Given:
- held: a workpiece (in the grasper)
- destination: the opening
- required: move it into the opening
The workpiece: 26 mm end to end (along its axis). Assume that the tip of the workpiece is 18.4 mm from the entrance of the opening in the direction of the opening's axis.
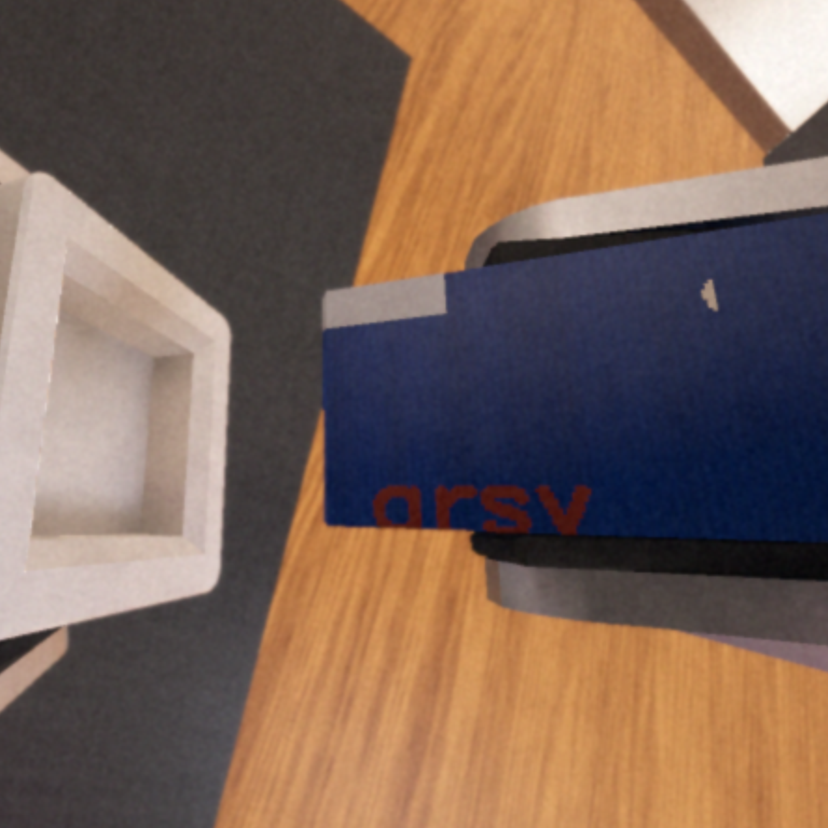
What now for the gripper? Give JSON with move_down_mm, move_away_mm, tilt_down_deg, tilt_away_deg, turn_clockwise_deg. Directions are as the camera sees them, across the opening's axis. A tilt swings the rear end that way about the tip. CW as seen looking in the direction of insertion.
{"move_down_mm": -1.0, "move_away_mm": 0.1, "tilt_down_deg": 0, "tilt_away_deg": 0, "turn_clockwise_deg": 0}
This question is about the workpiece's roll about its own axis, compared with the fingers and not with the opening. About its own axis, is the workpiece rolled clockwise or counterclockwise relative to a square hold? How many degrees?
0 degrees
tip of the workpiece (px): (349, 424)
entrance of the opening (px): (148, 422)
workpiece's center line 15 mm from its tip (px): (578, 413)
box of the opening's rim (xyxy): [49, 269, 207, 541]
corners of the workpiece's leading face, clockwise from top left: (321, 292), (366, 359), (370, 527), (321, 526)
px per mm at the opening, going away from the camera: 6.5
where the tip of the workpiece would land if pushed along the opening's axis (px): (148, 434)
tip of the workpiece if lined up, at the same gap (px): (348, 411)
